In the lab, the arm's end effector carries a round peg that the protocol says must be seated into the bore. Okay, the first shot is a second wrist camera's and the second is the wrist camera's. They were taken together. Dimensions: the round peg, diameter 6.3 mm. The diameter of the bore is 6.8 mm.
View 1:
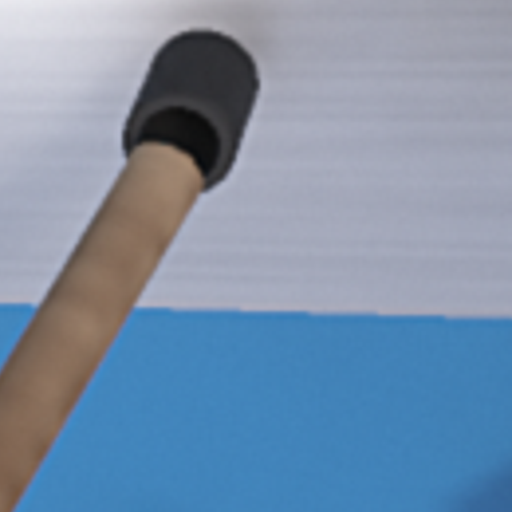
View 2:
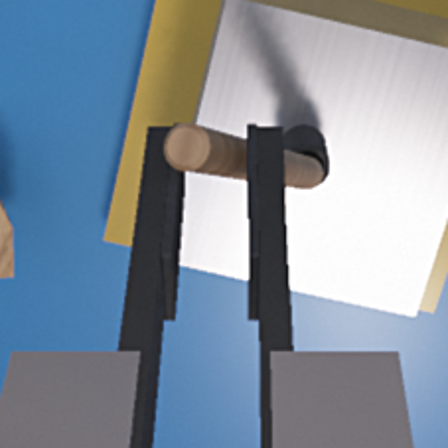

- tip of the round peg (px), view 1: [171, 165]
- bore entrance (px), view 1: [178, 146]
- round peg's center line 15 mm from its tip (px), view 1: [83, 311]
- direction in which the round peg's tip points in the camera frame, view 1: [0.48, -0.81, 0.33]
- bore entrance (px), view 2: [306, 167]
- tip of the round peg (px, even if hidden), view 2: [307, 174]
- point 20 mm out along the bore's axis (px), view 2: [312, 208]
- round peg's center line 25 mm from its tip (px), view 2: [271, 165]
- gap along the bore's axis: 3.3 mm
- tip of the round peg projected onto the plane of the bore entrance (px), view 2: [306, 167]
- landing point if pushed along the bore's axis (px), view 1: [178, 145]
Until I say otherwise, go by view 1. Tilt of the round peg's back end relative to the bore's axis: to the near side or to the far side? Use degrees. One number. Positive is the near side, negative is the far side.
-28
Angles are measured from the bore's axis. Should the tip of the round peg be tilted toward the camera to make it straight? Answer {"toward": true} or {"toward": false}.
{"toward": false}
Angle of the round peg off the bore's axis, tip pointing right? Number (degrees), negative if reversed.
8
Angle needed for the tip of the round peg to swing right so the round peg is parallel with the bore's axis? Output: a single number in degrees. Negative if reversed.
-8
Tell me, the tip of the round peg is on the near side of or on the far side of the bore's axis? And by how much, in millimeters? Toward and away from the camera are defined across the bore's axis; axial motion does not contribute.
0.0 mm
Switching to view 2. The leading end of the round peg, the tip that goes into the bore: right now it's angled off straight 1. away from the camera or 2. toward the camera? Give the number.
1
